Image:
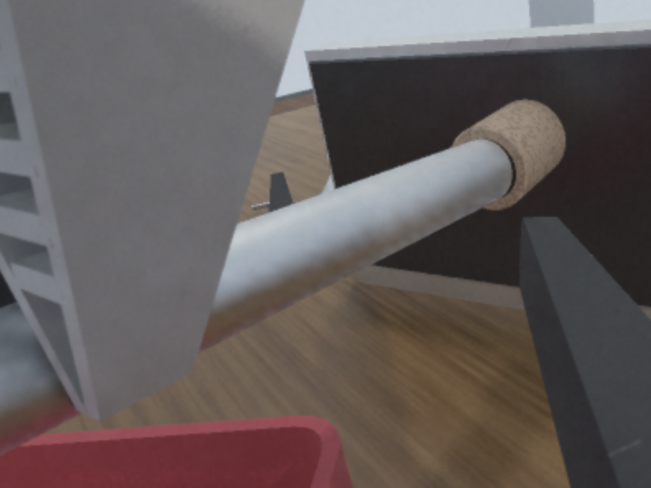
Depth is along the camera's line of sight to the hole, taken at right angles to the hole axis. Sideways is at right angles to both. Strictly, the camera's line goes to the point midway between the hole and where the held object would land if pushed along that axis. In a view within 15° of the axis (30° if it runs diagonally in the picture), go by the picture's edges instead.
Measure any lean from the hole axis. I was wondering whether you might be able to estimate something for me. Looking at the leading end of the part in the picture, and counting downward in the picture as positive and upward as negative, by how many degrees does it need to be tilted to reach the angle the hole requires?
-8°
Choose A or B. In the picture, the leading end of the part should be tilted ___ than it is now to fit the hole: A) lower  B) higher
B
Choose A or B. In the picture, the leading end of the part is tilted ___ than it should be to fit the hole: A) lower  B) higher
A
